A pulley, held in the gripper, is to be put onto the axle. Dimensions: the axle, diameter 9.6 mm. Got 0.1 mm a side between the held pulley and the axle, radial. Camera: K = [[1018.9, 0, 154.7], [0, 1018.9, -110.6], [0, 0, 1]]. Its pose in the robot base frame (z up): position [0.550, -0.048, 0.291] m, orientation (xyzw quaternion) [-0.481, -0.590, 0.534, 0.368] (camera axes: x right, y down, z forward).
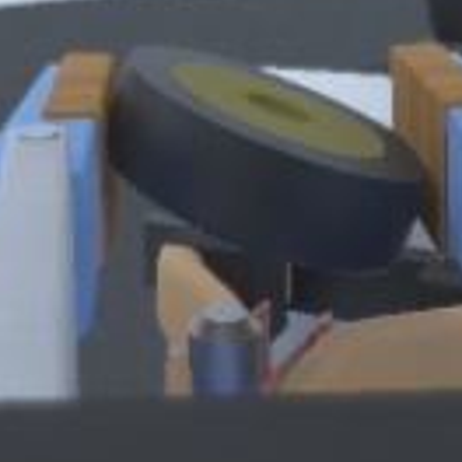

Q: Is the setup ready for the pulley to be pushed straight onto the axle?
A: No. Tilt the pulley's tail end 21° left, pivoting on its leading end. Move the pulley 4 mm left and 4 mm closer to the camera. Then push it straight on.

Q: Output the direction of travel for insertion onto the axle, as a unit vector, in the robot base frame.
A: [0.13, -0.01, -0.99]

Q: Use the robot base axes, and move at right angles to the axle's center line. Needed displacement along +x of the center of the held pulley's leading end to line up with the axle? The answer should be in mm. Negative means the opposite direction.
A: 5

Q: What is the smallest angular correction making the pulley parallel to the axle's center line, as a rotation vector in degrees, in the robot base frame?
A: [20, 5, 3]
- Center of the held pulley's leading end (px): [247, 192]
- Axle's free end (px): [224, 312]
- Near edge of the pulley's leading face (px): [252, 254]
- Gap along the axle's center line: 15 mm
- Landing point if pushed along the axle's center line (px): [250, 299]
